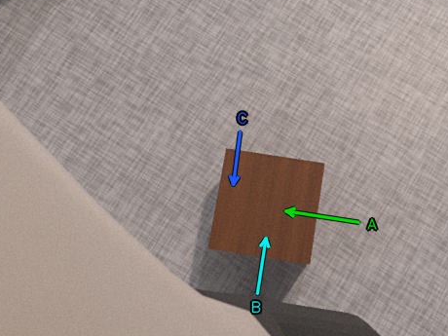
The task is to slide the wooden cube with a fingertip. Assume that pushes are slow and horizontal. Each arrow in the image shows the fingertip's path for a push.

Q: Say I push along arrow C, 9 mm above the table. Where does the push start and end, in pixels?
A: From (240, 132) to (233, 184)

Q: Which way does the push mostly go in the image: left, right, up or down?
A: down

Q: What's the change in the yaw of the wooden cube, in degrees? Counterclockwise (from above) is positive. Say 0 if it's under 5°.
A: 19
